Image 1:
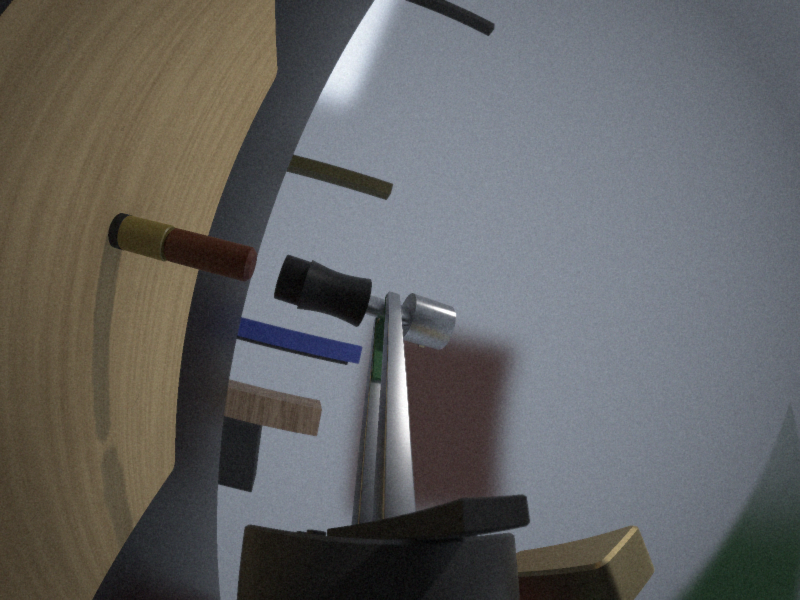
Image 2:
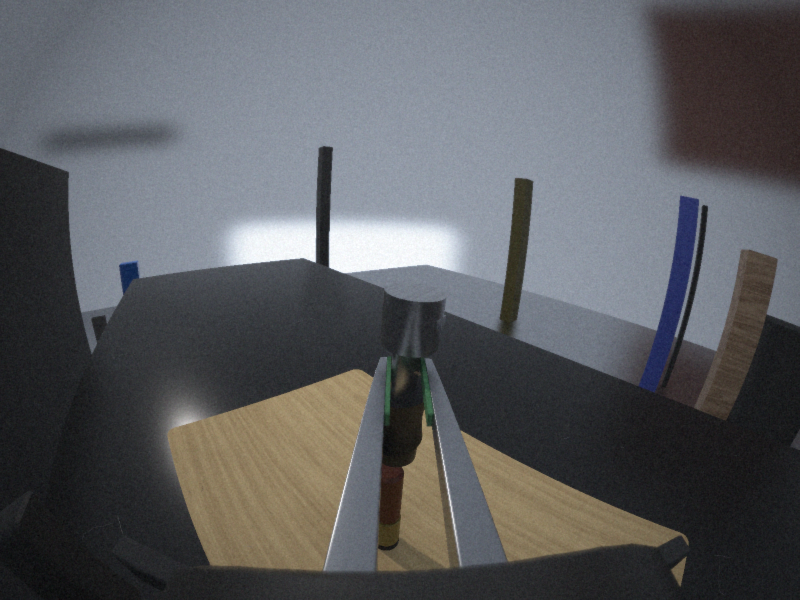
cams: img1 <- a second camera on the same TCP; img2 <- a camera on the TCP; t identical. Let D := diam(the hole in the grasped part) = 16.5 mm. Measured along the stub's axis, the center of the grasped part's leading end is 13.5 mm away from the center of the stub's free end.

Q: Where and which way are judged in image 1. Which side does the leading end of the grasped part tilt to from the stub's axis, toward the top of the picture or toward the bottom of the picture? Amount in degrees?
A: Up, 3°
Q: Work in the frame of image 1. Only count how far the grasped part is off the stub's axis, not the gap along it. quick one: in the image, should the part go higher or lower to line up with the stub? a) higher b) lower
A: a
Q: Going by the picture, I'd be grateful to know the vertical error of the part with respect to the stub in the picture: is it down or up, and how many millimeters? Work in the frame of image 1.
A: Down, 1.5 mm
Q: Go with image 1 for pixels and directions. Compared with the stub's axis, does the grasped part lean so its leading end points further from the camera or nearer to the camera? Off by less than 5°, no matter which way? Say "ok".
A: ok
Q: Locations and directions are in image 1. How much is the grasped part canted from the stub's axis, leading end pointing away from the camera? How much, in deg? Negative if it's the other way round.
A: -1
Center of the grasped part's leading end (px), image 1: [280, 276]
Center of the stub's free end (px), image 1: [253, 265]
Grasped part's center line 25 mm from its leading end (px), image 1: [332, 292]
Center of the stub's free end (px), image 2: [389, 470]
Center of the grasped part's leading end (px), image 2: [394, 452]
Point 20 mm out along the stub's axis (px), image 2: [390, 443]
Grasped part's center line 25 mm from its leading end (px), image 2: [399, 415]
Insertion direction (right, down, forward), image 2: [-0.05, 0.96, 0.29]
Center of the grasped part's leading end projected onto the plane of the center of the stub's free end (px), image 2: [393, 469]
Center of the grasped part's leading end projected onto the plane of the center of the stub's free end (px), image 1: [253, 269]
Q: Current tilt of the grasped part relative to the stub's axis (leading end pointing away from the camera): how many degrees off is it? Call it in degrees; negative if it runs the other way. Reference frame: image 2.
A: 2
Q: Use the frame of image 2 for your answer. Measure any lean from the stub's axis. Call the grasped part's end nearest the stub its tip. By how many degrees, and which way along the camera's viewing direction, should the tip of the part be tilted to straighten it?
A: 2° toward the camera
